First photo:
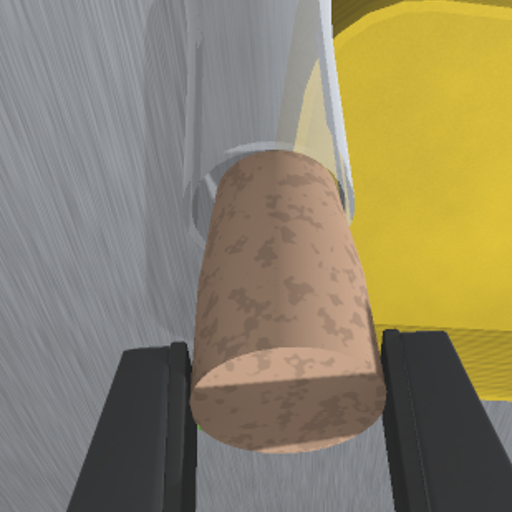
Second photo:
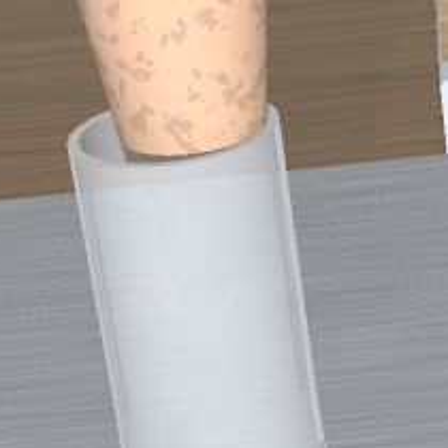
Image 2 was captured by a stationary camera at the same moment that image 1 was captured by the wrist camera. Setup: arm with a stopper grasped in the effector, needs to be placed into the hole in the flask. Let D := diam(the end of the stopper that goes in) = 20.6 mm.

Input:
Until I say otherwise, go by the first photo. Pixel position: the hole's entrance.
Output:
(269, 211)

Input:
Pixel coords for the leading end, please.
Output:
(276, 198)

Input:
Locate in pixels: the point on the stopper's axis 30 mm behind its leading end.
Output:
(287, 383)

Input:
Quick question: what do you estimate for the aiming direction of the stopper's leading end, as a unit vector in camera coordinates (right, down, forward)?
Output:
[-0.05, -0.82, 0.57]

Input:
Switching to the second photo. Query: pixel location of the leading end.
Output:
(193, 128)

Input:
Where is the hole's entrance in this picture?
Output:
(172, 128)

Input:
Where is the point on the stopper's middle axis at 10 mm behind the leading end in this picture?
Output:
(180, 41)

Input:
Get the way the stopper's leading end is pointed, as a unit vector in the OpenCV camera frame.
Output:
[0.11, 0.88, 0.47]

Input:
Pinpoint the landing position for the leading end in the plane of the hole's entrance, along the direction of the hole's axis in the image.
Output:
(194, 130)

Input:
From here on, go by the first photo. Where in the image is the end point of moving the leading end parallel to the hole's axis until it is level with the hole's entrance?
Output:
(276, 197)

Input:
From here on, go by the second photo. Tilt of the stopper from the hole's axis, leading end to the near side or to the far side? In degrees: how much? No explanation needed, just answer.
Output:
0°

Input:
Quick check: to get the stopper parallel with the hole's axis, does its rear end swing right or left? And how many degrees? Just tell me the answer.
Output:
0°

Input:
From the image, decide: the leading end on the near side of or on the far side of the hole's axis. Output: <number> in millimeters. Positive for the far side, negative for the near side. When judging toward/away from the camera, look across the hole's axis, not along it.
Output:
-1
